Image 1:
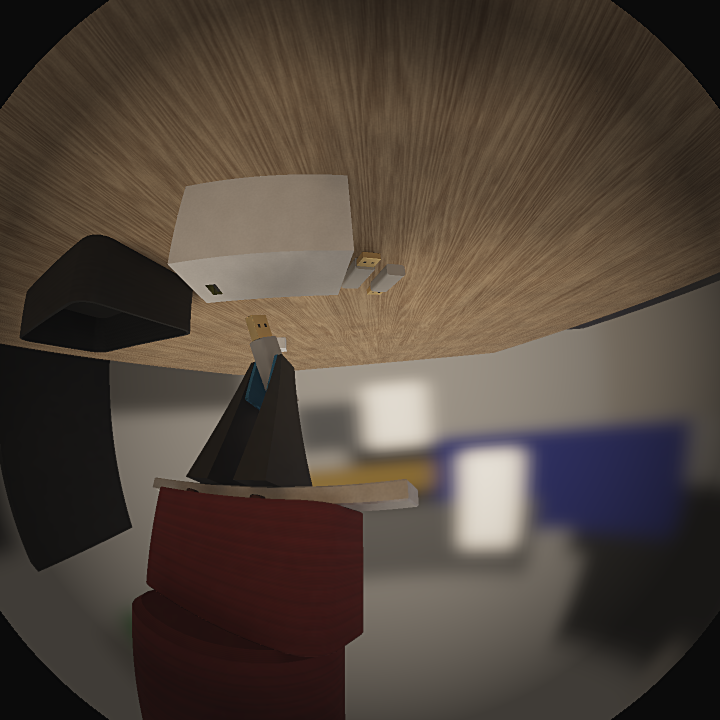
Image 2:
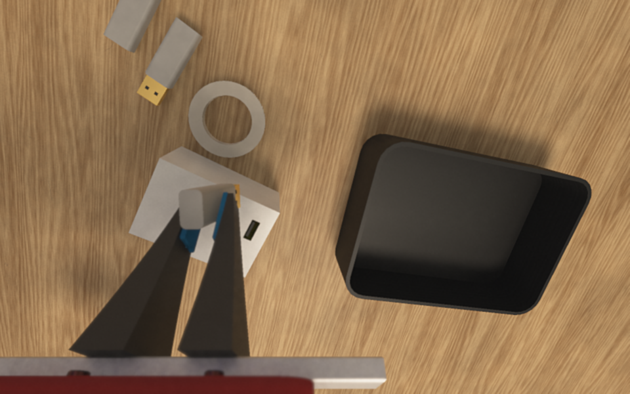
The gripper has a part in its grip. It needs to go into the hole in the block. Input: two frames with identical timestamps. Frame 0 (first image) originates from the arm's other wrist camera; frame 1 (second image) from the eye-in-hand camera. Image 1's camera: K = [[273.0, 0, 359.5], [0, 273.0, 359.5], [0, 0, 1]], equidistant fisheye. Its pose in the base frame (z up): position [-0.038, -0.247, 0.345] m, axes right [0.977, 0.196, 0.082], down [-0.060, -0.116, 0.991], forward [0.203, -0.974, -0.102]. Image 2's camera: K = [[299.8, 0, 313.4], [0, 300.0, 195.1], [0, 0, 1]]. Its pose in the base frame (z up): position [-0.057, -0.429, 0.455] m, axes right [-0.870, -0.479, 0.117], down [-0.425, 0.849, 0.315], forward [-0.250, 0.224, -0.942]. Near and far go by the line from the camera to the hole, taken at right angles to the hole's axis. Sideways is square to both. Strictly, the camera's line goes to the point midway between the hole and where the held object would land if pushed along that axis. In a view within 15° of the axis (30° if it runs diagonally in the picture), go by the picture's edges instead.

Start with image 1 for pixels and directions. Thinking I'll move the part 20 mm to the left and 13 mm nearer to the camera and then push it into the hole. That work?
Not yet. Tilt the part's tail end 17 degrees to the left, pivoting on its tip. Turn it 30 degrees clockwise, as seen from its tail end. Then make that move, and guide it straight in.
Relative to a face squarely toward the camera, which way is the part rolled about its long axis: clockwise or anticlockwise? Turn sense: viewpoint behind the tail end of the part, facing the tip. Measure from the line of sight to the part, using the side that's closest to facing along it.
anticlockwise
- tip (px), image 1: (255, 316)
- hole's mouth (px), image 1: (214, 289)
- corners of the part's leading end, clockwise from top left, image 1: (244, 318), (251, 314), (265, 314), (259, 317)
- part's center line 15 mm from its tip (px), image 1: (264, 345)
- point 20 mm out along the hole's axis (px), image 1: (212, 334)
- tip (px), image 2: (235, 195)
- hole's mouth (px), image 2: (251, 230)
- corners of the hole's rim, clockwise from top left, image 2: (252, 219), (260, 222), (250, 241), (242, 237)
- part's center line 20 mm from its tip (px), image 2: (220, 200)
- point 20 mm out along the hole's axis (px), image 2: (248, 247)
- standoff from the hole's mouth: 9 mm
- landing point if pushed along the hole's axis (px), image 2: (237, 190)
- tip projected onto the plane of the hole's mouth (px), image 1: (255, 299)
